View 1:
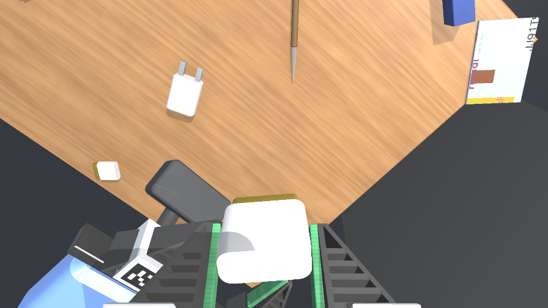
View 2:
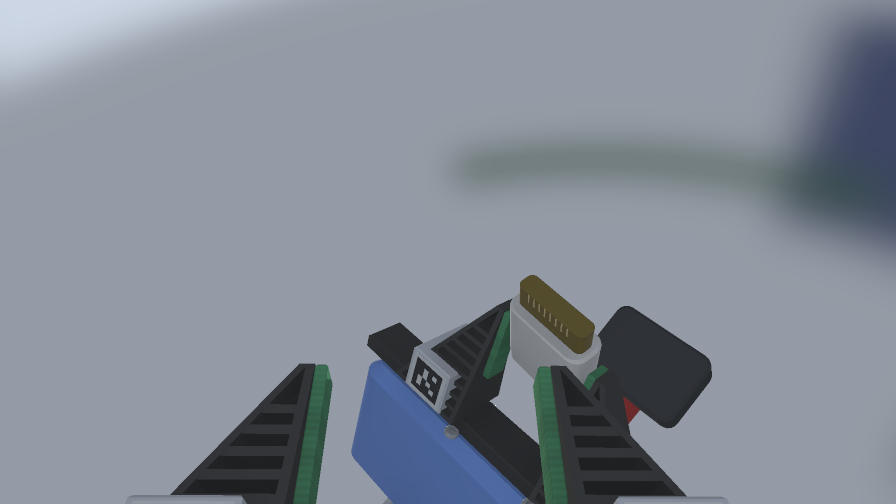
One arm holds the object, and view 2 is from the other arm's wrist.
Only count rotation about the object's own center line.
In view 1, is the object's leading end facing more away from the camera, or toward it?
Away
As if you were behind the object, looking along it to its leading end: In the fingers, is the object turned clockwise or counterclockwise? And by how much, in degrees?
6 degrees counterclockwise
